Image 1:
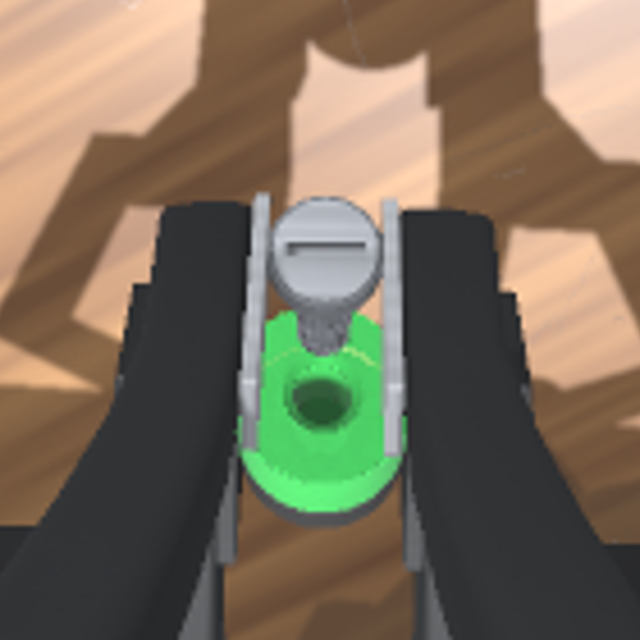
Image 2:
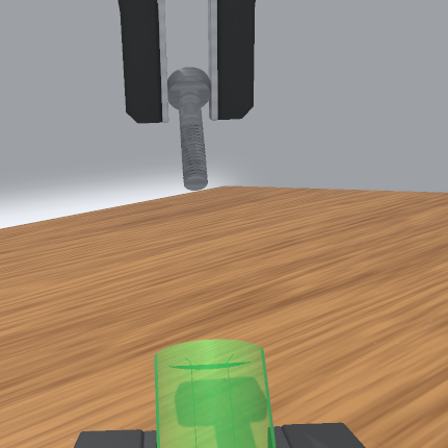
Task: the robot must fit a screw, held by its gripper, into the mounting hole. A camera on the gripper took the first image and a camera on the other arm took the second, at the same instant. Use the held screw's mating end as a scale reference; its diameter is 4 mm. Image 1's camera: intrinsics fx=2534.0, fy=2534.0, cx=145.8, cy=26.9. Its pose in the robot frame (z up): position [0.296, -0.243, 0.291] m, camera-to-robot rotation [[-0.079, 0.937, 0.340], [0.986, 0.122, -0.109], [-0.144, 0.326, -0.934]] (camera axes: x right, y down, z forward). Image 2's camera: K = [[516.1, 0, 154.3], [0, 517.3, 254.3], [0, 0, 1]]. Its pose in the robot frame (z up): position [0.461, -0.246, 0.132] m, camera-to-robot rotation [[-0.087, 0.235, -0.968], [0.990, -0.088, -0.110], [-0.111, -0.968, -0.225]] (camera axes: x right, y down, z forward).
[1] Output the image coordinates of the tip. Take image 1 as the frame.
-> [323, 330]
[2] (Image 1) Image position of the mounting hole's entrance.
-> [322, 392]
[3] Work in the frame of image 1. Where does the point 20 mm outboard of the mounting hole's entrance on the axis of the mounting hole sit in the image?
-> [324, 336]
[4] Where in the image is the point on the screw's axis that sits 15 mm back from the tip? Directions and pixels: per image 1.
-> [324, 277]
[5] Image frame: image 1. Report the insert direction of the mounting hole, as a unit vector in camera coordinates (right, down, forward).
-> [0.06, 0.35, 0.93]
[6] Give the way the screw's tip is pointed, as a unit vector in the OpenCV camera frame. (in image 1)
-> [0.06, 0.35, 0.93]
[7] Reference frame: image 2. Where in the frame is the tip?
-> [195, 184]
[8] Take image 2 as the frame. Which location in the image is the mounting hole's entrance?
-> [208, 355]
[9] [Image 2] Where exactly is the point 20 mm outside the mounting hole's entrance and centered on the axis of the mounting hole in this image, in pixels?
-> [198, 229]
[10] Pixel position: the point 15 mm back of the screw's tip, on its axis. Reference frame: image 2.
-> [190, 112]
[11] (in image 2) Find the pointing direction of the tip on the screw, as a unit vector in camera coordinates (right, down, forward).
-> [0.03, 0.89, -0.45]
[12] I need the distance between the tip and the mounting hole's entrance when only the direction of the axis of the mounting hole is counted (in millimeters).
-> 27.5
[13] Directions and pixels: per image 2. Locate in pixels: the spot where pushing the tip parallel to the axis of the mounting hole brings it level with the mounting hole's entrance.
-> [208, 352]
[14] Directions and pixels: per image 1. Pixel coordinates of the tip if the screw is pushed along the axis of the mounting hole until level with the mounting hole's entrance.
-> [321, 409]
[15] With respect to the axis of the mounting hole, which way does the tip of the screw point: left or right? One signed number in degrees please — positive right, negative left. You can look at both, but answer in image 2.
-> 0
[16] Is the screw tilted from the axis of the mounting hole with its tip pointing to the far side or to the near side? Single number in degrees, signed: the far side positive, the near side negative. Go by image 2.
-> 0
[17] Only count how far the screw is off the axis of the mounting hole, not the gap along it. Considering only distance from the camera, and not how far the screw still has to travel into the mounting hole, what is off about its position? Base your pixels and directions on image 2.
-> It is too close to the camera
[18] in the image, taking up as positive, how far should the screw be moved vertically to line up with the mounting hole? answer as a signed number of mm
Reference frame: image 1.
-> +1.4 mm
